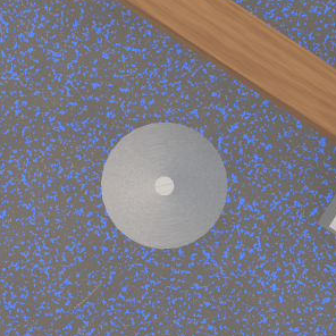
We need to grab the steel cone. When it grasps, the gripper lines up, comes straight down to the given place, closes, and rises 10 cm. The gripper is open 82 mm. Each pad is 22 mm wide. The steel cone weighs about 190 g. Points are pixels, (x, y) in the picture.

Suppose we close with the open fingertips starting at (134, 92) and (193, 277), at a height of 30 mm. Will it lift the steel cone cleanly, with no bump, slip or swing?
No
